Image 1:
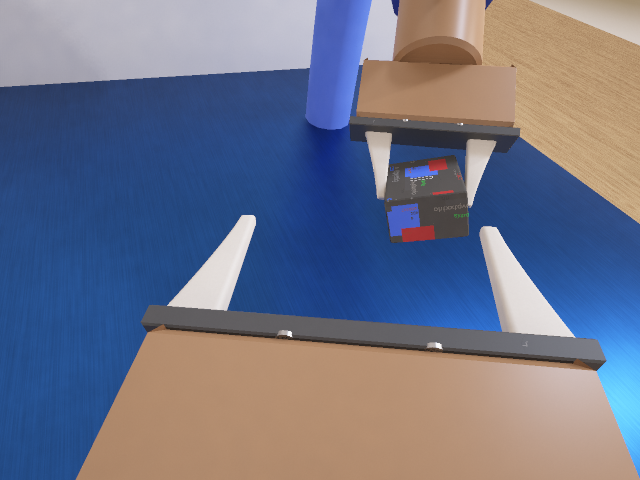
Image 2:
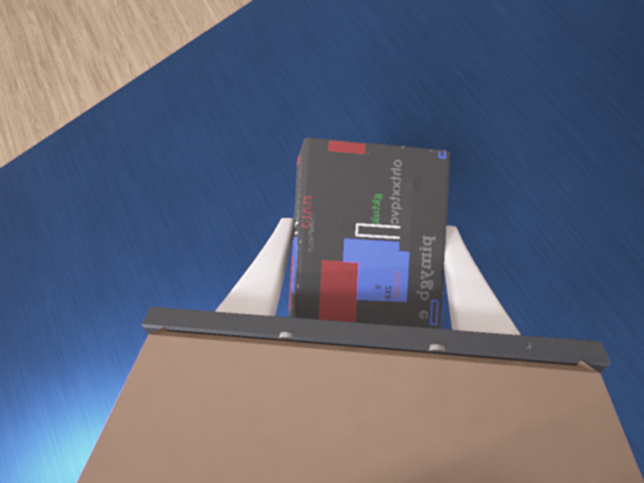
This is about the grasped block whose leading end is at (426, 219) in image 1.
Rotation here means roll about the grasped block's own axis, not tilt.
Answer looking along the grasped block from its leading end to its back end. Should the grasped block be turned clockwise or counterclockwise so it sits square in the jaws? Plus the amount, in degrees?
clockwise, 14 degrees

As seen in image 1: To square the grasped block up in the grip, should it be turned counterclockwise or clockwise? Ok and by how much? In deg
clockwise, 14 degrees

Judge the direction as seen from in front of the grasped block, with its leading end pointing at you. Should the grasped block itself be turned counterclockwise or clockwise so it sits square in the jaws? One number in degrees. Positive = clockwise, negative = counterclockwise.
14

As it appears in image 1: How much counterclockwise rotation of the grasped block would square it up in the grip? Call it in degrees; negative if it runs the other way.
-14
